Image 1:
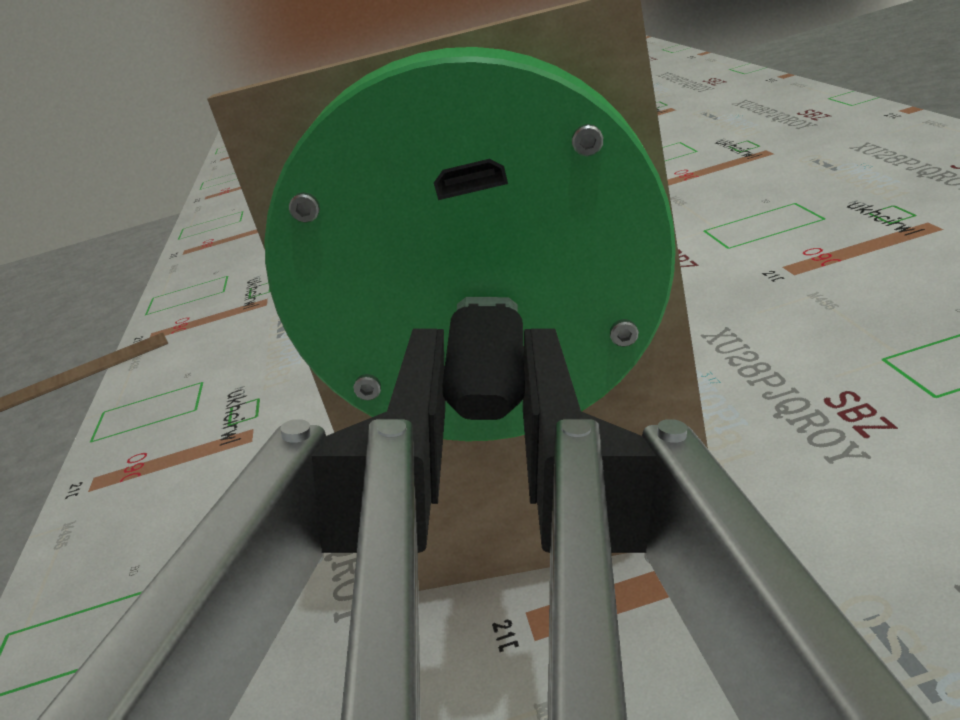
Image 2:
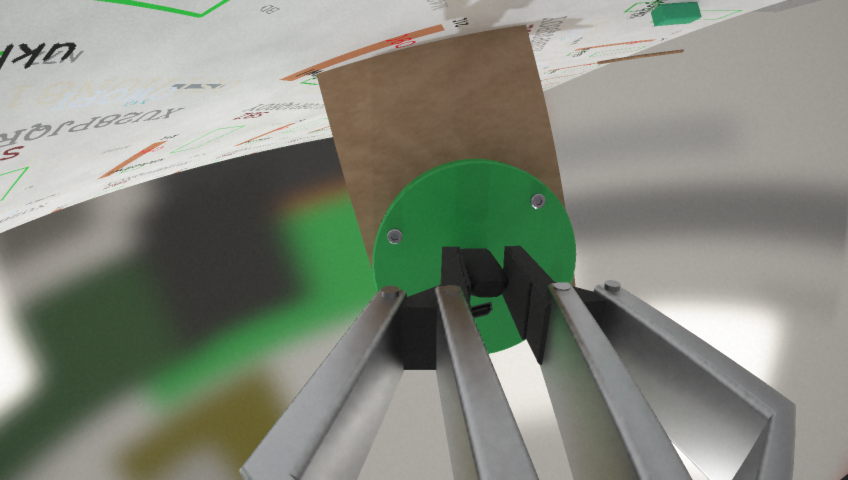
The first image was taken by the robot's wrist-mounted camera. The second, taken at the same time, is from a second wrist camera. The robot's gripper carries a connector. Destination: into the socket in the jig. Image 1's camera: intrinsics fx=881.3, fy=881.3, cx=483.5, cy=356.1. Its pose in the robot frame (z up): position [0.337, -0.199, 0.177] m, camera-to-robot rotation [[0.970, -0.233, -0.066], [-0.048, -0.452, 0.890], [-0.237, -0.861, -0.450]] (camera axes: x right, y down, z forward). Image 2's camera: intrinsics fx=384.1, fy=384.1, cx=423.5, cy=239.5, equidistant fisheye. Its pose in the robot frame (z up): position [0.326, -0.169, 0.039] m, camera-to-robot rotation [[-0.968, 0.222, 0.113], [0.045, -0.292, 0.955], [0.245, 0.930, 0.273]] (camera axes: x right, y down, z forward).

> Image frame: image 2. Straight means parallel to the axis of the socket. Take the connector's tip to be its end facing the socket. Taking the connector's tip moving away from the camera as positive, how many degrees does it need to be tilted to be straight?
-2°
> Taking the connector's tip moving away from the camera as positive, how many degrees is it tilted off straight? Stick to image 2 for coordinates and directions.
2°
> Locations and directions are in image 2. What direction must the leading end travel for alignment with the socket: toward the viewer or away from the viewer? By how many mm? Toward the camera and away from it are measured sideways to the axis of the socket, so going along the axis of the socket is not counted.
away, 29 mm
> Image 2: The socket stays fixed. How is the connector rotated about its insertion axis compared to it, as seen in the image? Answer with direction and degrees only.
clockwise 14 degrees
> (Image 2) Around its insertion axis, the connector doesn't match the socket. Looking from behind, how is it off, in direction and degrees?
Clockwise by 14°
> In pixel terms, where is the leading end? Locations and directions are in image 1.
[487, 305]
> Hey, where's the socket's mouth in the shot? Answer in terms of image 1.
[469, 178]
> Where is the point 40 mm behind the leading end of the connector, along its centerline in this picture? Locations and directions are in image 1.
[483, 397]
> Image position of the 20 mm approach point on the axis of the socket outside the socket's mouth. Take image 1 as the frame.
[467, 206]
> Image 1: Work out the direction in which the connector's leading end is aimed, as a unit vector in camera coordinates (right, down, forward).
[0.02, -0.50, 0.87]
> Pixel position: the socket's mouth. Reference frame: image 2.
[475, 311]
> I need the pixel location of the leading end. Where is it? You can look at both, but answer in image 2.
[470, 252]
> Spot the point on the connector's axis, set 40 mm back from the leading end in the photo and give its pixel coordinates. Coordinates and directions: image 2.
[486, 285]
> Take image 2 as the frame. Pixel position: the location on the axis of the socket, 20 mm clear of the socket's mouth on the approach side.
[482, 332]
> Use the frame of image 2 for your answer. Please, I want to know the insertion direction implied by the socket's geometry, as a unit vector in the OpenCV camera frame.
[-0.01, -0.28, 0.96]
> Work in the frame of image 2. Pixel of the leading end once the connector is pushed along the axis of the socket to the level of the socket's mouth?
[469, 251]
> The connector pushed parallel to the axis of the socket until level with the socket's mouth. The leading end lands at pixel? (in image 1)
[487, 301]
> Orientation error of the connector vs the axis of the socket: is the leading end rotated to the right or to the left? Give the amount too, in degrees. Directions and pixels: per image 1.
right, 1 degree
